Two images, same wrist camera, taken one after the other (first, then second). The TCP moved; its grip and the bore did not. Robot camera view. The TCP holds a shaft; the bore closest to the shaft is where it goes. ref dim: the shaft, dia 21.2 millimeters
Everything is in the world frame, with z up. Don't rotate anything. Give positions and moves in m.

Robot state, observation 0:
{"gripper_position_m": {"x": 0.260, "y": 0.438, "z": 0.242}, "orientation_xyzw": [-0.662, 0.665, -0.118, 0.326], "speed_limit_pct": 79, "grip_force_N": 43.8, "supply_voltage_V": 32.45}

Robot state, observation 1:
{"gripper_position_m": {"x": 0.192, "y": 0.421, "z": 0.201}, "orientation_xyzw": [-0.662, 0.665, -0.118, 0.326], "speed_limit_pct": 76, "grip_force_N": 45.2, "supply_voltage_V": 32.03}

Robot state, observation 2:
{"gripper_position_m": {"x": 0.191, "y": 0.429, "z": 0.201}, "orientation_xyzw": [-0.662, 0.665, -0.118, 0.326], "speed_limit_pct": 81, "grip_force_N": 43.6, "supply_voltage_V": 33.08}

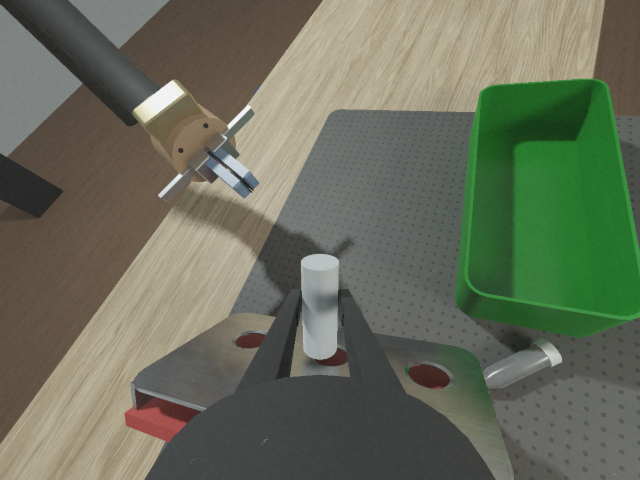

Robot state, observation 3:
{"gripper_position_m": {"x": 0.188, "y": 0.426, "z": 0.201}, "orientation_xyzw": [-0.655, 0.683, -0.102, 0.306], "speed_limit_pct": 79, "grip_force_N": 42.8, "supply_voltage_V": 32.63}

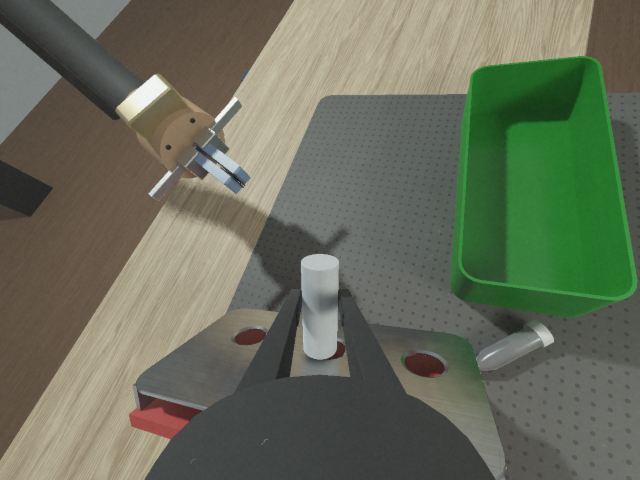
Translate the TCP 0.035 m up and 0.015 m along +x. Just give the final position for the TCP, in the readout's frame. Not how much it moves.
{"x": 0.203, "y": 0.426, "z": 0.236}
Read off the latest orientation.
[-0.655, 0.683, -0.102, 0.306]
